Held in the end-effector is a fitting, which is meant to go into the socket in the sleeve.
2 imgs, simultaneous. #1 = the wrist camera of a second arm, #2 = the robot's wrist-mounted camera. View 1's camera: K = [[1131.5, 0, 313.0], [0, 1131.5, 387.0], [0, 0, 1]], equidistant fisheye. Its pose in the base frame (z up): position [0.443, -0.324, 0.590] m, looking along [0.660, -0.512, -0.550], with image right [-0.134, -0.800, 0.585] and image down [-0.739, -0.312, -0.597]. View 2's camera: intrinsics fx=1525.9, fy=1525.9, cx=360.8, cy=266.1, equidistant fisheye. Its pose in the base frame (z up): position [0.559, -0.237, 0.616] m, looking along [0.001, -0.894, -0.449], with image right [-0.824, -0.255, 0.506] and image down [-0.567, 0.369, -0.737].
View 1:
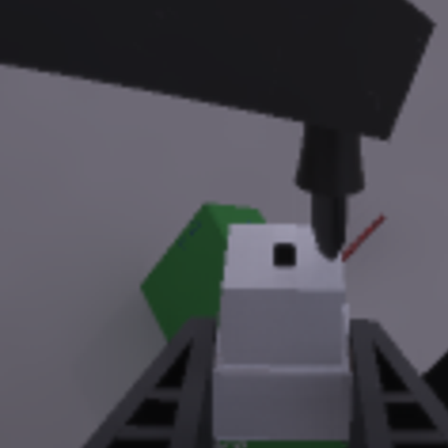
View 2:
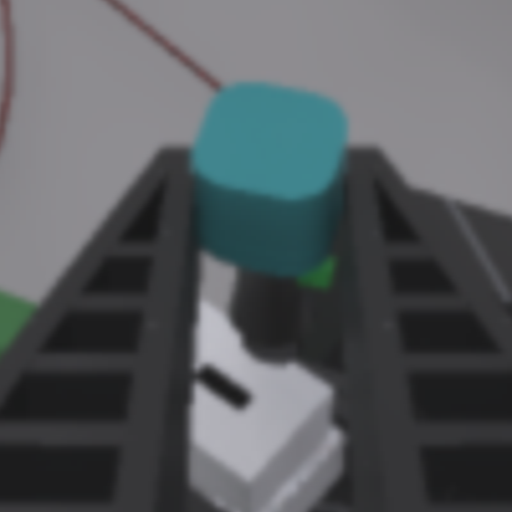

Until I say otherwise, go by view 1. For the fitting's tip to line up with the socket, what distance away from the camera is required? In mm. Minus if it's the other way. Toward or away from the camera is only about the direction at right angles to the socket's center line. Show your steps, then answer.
View 1: leading end at (327, 255), socket at (284, 255)
View 2: leading end at (270, 360), socket at (223, 387)
Let g be the gap along the axis, d the offset away from view 1's camera, and s the offset to the right in view 1
s ≈ 6.1 mm
In view 1 it looks 0.1 mm out along the axis: 0.91 g + 0.42 d - 0.01 s = 0.1
In view 2 it looks 6.1 mm across the axis (right is positive): -0.73 d + 0.69 s = 6.1
Solving: g = 1.4 mm, d = -2.6 mm
Final answer: 2.6
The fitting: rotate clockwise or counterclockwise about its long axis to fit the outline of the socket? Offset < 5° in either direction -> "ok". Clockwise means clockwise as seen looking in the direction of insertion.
clockwise
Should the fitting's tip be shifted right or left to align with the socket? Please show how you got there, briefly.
Leading end at (327, 255), socket at (284, 255)
Gap along the axis ≈ 1.4 mm
Pushed straight in, it lands at (326, 263)
Its miss has a component of 43.0 px right
Scale that way ≈ 7.01 px/mm
Offset = 43.0 / 7.01 = 6.1 mm
Final answer: left
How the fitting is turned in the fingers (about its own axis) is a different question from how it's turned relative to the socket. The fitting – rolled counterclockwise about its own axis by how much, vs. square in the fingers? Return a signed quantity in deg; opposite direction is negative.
-14
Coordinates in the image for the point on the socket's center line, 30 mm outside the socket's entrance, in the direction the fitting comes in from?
(288, 52)
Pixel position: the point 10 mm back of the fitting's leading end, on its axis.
(329, 189)
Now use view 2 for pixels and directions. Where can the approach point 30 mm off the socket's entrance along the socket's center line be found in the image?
(216, 249)
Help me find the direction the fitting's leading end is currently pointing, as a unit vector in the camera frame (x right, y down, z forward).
[-0.05, 0.57, 0.82]
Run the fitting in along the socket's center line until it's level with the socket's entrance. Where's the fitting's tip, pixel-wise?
(270, 366)
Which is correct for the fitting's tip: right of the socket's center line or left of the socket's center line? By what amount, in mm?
6.0 mm right
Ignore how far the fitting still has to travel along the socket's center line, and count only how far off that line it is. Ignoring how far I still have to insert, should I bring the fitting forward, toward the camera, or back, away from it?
I should bring it forward.
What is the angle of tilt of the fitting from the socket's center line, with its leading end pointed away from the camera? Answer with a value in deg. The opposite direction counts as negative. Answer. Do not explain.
0
